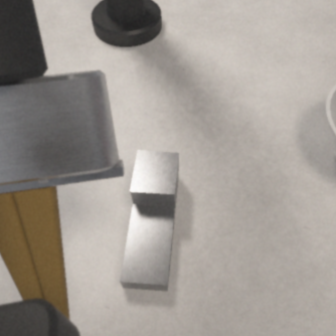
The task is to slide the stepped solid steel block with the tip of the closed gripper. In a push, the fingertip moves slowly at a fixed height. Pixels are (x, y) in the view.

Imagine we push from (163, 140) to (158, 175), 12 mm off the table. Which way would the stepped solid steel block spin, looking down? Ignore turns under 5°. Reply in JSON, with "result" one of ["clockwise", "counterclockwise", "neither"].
{"result": "neither"}
